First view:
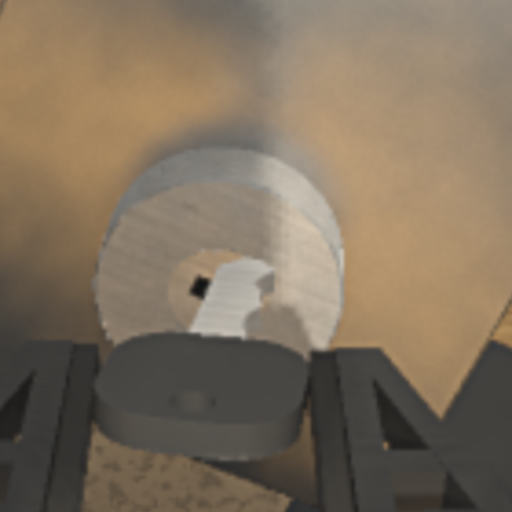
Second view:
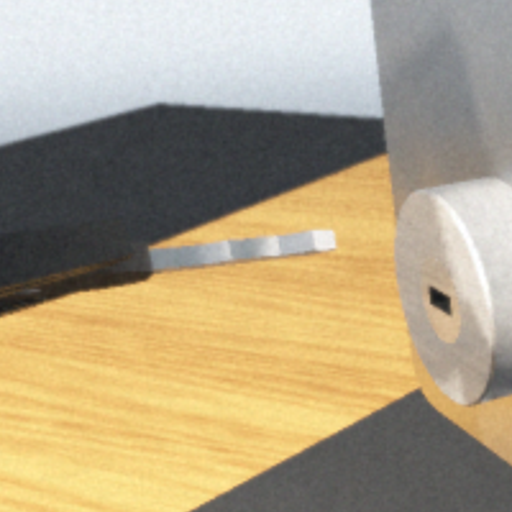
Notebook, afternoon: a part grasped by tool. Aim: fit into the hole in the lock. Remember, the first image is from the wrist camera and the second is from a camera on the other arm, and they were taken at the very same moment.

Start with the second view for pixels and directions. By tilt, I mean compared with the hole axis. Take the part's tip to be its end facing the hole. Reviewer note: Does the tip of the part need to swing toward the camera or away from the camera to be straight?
The tip needs to swing 6° away from the camera.

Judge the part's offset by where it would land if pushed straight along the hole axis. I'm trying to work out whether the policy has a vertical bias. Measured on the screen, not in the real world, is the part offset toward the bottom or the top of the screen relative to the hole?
Top

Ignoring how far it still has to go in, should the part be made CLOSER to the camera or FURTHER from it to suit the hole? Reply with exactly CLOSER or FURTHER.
FURTHER

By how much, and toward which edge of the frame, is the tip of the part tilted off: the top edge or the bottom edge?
5° toward the bottom edge

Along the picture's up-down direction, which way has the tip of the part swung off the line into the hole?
Downward

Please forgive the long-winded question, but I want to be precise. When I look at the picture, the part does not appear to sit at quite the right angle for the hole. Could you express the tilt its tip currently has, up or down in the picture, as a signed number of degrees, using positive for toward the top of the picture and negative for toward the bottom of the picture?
-5°
